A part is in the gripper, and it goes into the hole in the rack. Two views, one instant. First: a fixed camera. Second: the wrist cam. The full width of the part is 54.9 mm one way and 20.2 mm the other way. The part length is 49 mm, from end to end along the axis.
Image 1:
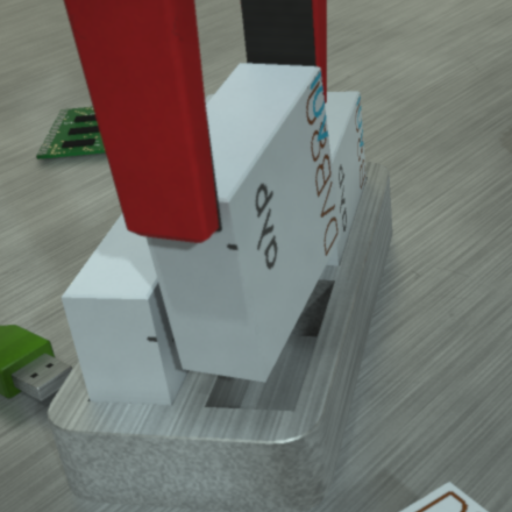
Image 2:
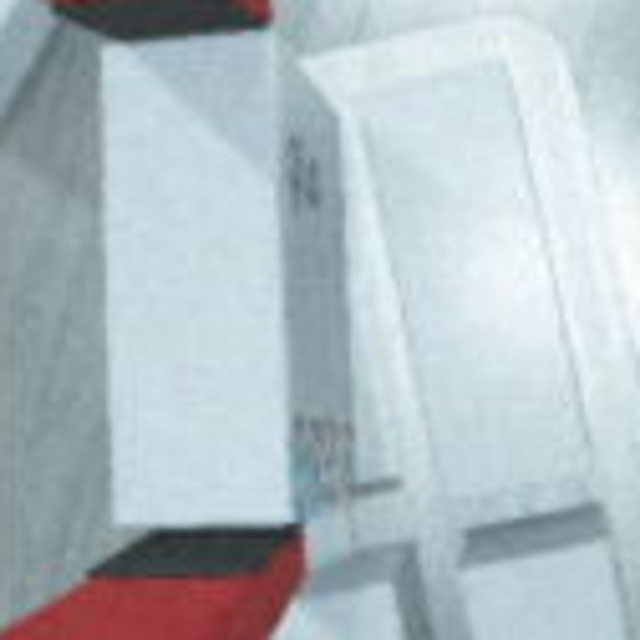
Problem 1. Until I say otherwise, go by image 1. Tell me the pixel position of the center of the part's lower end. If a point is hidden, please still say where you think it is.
[267, 300]
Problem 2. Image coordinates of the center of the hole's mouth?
[275, 338]
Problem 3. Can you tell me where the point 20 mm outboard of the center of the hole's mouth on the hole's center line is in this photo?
[265, 270]
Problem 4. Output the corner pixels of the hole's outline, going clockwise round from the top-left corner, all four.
[259, 278], [335, 280], [294, 411], [204, 407]
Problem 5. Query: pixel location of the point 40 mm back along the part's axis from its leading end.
[240, 158]
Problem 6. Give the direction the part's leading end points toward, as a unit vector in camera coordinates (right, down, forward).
[0.11, 0.76, 0.64]
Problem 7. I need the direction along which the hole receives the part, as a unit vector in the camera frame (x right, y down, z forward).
[0.09, 0.83, 0.55]
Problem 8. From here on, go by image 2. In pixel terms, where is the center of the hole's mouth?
[294, 321]
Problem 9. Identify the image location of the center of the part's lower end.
[279, 314]
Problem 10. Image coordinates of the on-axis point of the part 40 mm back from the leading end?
[210, 284]
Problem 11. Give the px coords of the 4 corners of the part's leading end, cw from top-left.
[207, 133], [337, 123], [354, 502], [220, 506]
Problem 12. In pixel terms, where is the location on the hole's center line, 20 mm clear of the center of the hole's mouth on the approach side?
[270, 326]
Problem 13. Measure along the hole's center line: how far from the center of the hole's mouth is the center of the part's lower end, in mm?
12 mm
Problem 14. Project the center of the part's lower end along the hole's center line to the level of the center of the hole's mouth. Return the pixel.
[293, 311]
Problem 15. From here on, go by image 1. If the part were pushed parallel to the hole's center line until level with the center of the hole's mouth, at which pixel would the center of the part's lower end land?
[273, 341]
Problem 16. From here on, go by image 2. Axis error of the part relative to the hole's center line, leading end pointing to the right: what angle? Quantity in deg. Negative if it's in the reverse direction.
1
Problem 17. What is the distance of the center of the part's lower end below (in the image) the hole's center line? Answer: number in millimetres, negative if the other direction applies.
-1
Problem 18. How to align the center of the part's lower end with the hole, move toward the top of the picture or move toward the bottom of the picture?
down
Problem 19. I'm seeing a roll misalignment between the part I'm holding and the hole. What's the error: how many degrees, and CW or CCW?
9° CW
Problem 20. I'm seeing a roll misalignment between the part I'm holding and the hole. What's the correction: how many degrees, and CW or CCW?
9° CCW
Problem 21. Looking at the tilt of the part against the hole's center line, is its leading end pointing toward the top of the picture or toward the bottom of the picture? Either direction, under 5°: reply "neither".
down
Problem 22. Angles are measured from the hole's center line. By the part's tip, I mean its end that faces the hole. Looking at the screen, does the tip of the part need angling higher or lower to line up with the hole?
Higher
